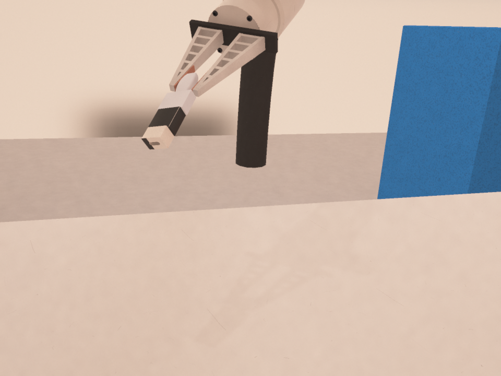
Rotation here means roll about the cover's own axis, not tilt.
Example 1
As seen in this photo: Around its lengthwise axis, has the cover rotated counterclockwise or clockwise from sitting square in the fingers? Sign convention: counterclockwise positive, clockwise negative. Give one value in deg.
16
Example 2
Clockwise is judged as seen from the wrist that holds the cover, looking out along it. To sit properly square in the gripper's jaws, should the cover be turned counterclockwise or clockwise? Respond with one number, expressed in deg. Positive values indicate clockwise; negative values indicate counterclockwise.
-16
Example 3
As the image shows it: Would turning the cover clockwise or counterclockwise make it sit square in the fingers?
Clockwise
